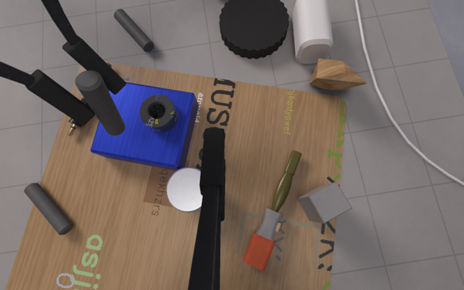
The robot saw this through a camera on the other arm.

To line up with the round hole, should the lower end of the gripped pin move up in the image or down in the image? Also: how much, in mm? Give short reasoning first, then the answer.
Tip at (116, 128), round hole at (156, 110)
Gap along the axis ≈ 30.1 mm
Pushed straight in, it lands at (135, 140)
Its miss has a component of 30.0 px down in the image
Scale that way ≈ 1.37 px/mm
Offset = 30.0 / 1.37 = 21.9 mm
Answer: Up, 21.9 mm

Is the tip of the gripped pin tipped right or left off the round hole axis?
Left

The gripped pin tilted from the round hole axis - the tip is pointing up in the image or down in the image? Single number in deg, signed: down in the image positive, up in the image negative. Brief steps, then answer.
Tip at (116, 128)
30 mm back along its center line: (100, 100)
If it were straight, that would be at (87, 110)
The difference has a component of 10.4 px up in the image
At about 1.98 px/mm, that's 10.4 / 1.98 = 5.3 mm
Its tail end leans asin(5.3 / 30) = 10° that way, so its tip points down in the image
Answer: 10

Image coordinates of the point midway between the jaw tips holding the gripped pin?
(102, 101)
